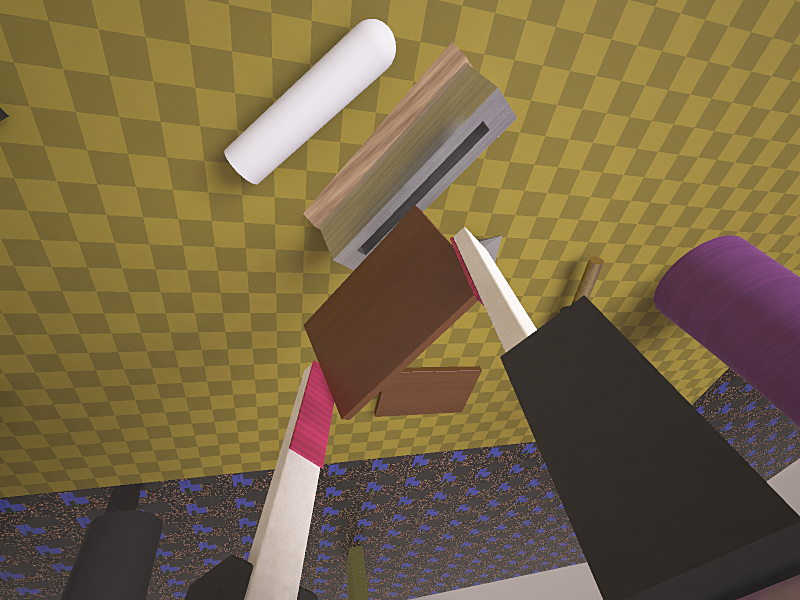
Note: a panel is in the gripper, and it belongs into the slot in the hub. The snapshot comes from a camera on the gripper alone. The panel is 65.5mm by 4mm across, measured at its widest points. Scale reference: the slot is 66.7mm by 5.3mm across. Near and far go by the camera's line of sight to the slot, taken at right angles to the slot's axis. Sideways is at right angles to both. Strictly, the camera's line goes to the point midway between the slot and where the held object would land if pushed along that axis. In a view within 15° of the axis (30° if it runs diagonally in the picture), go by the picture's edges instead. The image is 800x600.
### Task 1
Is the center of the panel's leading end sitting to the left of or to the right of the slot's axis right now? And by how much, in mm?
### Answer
left, 34.6 mm
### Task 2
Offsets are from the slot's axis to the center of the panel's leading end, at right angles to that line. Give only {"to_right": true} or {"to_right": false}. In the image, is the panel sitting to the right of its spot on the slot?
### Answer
{"to_right": false}
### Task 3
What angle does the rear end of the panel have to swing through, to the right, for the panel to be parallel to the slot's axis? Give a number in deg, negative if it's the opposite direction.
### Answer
-4
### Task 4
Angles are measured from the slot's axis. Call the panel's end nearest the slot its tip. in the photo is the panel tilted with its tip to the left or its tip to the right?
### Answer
left
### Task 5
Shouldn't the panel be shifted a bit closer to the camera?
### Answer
Yes
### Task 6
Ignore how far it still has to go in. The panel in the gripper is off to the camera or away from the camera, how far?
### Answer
Away from the camera, 8.2 mm.
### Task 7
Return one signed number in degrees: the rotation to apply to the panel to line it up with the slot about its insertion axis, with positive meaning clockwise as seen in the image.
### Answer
-2
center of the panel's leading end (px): (359, 269)
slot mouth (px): (419, 193)
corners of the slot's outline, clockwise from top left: (483, 120), (489, 129), (365, 255), (356, 250)
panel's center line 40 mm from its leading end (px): (404, 345)
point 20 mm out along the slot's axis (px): (442, 225)
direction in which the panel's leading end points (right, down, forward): [-0.43, -0.66, 0.61]
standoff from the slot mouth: 10.3 mm
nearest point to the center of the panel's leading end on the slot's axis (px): (430, 209)
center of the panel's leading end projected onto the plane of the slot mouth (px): (351, 252)
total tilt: 5°
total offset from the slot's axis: 35.5 mm
